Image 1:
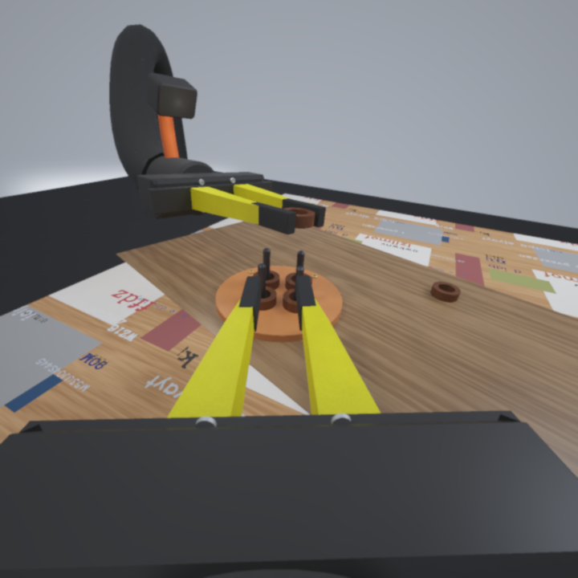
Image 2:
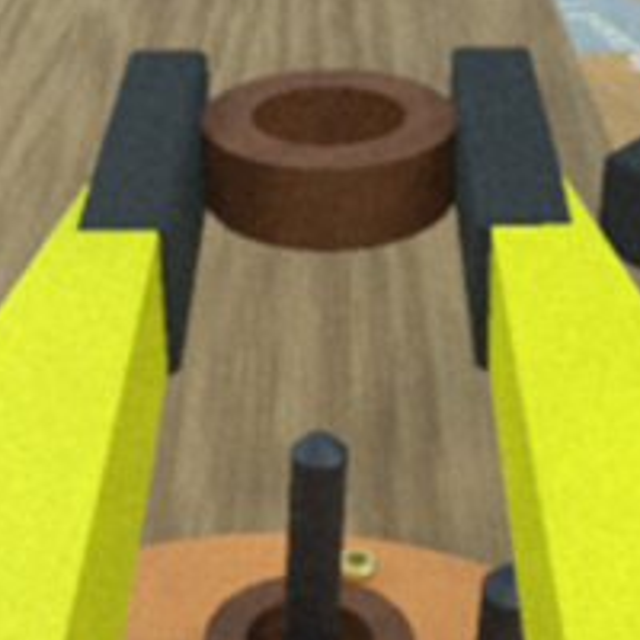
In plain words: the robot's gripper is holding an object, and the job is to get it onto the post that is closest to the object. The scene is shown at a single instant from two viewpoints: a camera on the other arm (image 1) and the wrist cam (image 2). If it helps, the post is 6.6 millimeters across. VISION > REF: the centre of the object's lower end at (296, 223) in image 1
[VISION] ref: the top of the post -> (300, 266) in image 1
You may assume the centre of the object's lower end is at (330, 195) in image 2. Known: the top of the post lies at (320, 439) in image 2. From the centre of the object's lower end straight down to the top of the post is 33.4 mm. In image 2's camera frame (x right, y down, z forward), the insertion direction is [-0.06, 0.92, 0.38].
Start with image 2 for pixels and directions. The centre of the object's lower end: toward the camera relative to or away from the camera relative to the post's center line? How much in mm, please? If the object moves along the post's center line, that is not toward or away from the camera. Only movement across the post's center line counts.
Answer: toward, 7 mm

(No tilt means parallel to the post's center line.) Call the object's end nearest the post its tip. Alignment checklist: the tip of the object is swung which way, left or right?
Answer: right

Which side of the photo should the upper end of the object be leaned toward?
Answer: The right.
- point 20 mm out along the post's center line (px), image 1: (302, 243)
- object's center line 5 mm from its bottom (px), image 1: (297, 217)
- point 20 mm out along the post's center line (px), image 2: (328, 281)
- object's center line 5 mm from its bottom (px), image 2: (329, 150)
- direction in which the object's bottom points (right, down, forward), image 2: [0.00, 0.92, 0.40]
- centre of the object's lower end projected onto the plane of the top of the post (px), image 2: (316, 475)
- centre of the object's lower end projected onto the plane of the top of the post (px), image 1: (294, 263)

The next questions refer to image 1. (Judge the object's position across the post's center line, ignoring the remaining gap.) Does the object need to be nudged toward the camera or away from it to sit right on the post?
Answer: Toward it

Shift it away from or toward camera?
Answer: Toward
